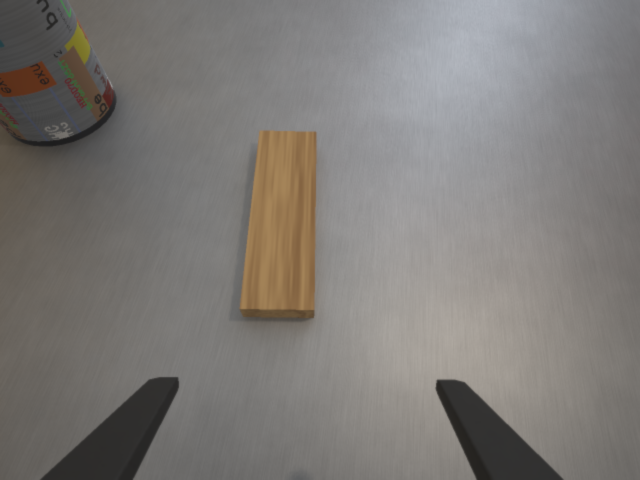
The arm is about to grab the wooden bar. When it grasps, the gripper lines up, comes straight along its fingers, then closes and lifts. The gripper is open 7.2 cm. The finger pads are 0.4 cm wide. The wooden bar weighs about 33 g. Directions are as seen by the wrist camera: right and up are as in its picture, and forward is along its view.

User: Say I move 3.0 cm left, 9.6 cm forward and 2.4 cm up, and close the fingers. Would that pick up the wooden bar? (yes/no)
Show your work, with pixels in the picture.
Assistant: Open fingertips: [187, 269] and [324, 271]
Their height above the table: 1.0 cm
Way in: clear.
The fingers overlap it by 0.6 cm from their tips.
Width at the pads: 3.7 cm
Once gripped, the pads press on it about 10° from head-on.
Weight: about 33 g
Center of mass: [283, 214]
The pads can hold that.
Answer: yes

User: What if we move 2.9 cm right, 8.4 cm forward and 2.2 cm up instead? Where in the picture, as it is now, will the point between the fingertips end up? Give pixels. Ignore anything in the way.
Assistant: [370, 277]

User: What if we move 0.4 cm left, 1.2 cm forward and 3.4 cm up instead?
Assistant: [298, 259]

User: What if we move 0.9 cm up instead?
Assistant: [308, 350]

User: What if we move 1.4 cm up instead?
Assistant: [308, 332]

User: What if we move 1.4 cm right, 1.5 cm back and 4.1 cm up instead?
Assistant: [362, 237]

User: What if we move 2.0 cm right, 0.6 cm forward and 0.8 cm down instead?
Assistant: [378, 404]

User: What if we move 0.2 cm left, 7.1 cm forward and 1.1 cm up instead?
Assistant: [308, 304]

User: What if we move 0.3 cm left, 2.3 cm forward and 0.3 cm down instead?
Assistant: [302, 368]
